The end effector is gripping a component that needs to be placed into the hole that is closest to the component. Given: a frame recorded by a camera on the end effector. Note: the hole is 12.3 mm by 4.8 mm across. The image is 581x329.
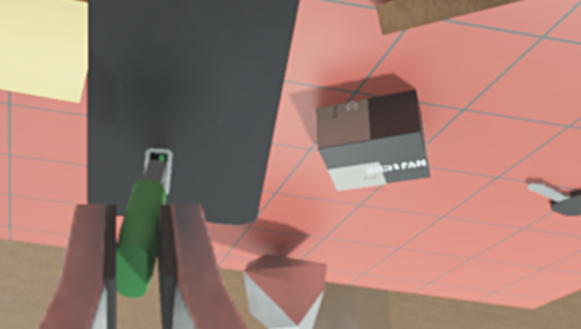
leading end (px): (156, 180)
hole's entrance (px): (157, 172)
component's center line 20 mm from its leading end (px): (143, 228)
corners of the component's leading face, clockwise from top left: (148, 159), (166, 161), (164, 201), (147, 199)
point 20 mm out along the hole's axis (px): (154, 218)
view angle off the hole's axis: 33 degrees
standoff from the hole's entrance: 8.5 mm
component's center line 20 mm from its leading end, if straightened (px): (153, 229)
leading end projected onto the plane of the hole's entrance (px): (158, 162)
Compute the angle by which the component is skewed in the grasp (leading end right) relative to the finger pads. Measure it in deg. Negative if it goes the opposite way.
11
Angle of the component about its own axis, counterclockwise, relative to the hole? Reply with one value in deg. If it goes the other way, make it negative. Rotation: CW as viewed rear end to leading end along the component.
2
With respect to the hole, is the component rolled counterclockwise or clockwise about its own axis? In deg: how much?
2 degrees counterclockwise
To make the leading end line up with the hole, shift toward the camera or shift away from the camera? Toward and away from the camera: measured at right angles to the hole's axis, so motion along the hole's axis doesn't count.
away
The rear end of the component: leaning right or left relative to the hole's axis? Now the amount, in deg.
7 degrees left
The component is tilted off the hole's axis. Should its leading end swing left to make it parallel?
yes
